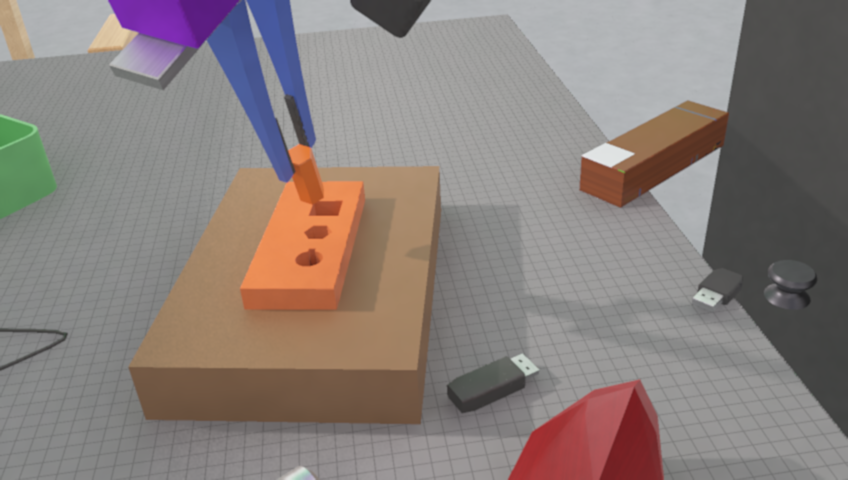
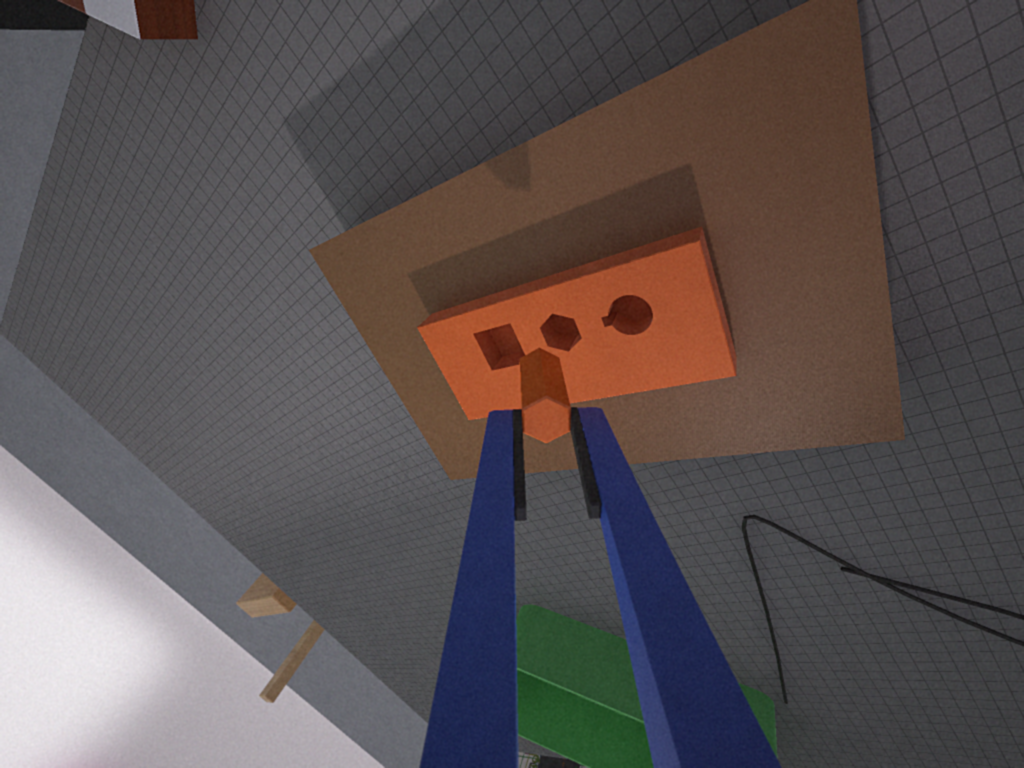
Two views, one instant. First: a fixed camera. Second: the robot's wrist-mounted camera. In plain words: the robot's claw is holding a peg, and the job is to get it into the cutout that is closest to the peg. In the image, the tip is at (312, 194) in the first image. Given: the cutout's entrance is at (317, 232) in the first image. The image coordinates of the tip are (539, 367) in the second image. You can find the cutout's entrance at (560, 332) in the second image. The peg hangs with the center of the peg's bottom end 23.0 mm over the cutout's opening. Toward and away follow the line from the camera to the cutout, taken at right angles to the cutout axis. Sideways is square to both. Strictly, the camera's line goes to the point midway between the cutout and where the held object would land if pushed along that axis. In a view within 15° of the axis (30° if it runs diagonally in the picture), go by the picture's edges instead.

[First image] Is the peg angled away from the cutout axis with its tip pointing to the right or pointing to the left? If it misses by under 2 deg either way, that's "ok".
right
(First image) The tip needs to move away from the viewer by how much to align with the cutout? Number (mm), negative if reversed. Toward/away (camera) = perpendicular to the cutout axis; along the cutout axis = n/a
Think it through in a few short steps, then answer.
The first image: tip at (312, 194), cutout at (317, 232)
The second image: tip at (539, 367), cutout at (560, 332)
Let g be the gap along the axis, d the offset away from the first image's camera, and s the offset to the right in the first image
s ≈ -0.1 mm
In the first image it looks 19.8 mm out along the axis: 0.85 g + 0.52 d = 19.8
In the second image it looks -0.1 mm across the axis (right is positive): -0.44 d - 0.9 s = -0.1
Solving: g = 23.0 mm, d = 0.4 mm
So: -0.4
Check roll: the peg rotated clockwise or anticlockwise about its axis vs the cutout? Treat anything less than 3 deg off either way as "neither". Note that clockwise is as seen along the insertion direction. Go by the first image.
clockwise
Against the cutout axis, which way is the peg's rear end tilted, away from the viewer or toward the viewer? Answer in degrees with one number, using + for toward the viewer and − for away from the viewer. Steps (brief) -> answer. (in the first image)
If it were straight, the peg would be seen about 61° from end-on
It's seen about 40° from end-on
Its rear end leans 61 - 40 = 21° toward the viewer, so its tip points away from the viewer
So: 21
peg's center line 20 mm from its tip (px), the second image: (543, 398)
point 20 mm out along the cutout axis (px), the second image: (543, 362)
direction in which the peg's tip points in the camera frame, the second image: [-0.01, -0.45, 0.89]
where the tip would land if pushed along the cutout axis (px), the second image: (559, 333)
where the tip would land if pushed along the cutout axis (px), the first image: (317, 231)
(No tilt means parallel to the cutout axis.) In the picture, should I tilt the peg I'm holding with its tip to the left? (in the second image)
No
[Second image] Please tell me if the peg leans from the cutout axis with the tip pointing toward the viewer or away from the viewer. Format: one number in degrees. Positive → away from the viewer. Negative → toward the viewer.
17
